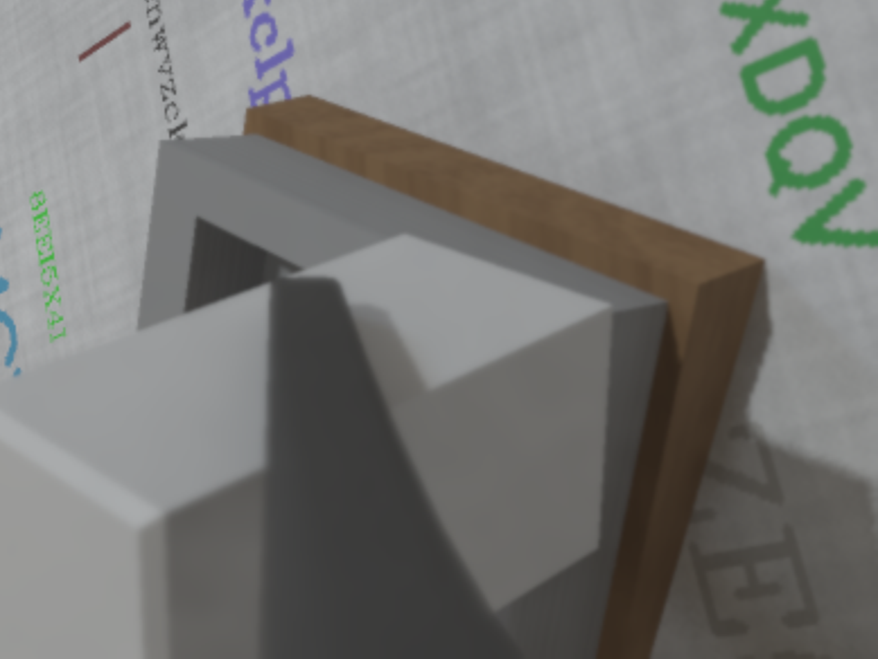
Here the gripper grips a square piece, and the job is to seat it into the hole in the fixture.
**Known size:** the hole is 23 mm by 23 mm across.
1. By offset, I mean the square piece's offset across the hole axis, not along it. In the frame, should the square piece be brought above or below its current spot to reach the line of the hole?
Above

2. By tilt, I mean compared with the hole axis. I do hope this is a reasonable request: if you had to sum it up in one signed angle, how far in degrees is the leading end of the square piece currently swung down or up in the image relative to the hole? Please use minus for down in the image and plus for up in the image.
+9°

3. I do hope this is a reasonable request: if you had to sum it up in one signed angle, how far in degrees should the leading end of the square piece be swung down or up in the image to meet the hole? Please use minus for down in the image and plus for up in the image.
-9°

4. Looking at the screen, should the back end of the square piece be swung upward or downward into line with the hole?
upward

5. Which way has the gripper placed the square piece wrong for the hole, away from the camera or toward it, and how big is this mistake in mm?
Toward the camera, 42 mm.

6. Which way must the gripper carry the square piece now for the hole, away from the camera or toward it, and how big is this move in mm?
Away from the camera, 42 mm.

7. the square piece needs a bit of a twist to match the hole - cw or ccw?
cw

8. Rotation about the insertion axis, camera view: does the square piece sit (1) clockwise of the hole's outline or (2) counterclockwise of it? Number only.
2
